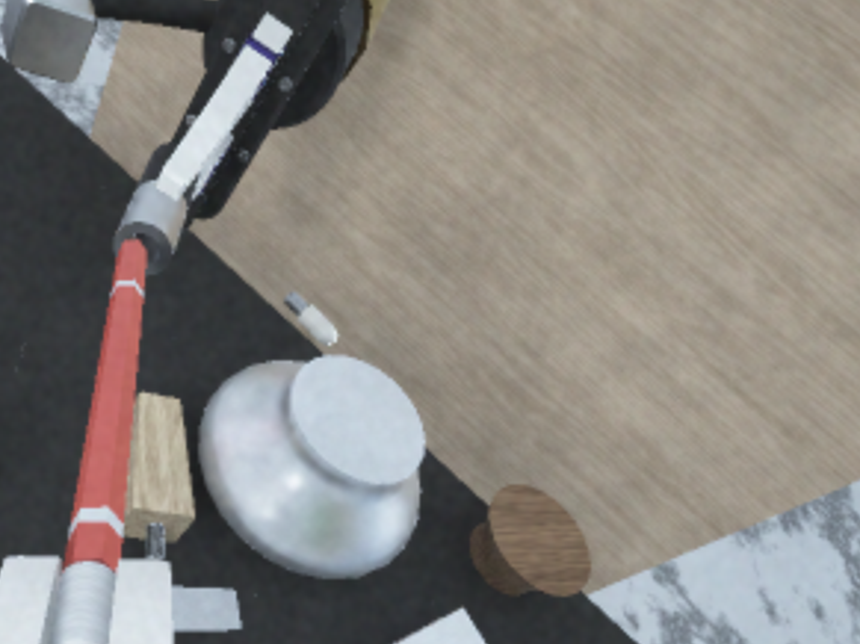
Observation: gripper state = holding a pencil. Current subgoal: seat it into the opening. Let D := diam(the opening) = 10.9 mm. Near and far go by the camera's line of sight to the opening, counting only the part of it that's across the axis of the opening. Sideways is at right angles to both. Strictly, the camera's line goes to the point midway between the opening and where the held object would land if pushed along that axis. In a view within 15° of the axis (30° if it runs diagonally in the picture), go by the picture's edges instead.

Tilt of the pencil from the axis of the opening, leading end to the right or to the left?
Left

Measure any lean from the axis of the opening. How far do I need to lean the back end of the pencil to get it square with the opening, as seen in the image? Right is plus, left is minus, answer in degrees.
-5°
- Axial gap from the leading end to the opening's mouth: 9.6 mm

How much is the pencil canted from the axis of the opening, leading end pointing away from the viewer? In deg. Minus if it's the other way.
15

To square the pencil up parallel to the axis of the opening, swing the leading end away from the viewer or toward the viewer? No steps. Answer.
Toward

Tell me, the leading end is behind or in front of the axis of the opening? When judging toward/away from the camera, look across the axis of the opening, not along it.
In front

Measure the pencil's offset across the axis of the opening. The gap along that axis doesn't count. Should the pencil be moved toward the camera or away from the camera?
away from the camera
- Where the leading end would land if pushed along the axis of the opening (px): [141, 219]
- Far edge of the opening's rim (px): [137, 263]

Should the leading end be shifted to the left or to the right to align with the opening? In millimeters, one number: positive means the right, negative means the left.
3.6

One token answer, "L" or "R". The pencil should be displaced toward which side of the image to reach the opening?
R
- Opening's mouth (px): [142, 249]
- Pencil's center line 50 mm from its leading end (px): [124, 311]
